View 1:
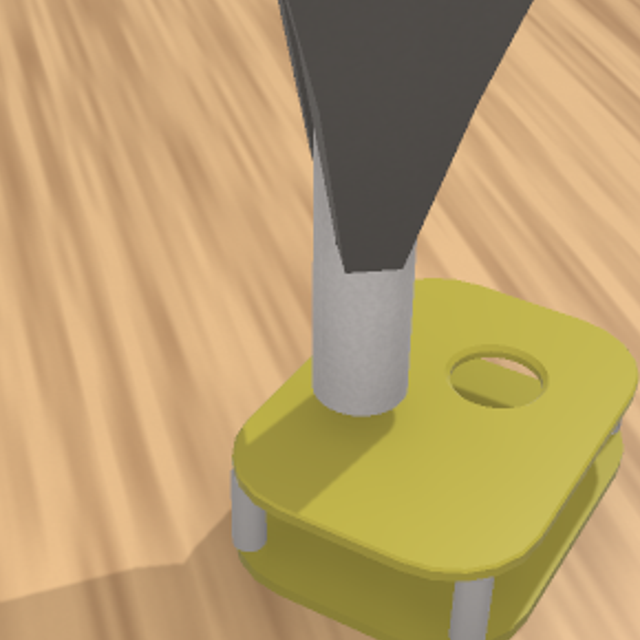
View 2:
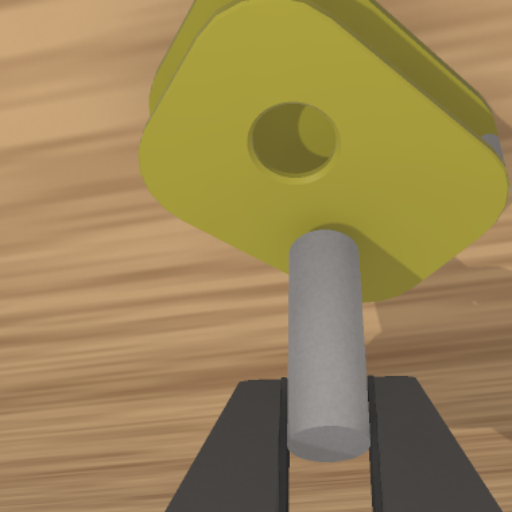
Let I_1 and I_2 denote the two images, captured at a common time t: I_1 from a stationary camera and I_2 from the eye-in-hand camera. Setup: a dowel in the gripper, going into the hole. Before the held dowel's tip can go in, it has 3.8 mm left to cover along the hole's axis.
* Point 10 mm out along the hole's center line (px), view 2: (293, 186)
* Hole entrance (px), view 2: (294, 146)
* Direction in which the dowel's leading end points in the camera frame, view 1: [-0.03, 0.77, 0.63]
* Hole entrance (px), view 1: (496, 375)
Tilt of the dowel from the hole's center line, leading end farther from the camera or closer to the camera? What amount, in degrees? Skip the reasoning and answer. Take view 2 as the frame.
1° closer
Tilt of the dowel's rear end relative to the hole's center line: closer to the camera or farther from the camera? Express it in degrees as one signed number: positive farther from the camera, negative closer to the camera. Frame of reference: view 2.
1
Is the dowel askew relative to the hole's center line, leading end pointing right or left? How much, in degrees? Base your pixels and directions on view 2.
0°
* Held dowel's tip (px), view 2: (323, 255)
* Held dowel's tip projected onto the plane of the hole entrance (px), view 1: (359, 405)
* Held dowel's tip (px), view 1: (360, 385)
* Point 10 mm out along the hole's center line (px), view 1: (503, 322)
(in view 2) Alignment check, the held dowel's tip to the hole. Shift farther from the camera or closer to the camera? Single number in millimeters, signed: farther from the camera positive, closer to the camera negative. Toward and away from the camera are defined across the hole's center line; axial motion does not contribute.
-22.0
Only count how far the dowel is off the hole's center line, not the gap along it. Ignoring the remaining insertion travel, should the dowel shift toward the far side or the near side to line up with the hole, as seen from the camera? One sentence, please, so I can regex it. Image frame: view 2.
It should shift toward the near side.
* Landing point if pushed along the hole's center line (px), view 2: (323, 241)
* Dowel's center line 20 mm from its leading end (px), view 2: (326, 337)
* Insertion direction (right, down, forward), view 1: [-0.05, 0.78, 0.63]
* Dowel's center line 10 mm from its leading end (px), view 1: (362, 330)
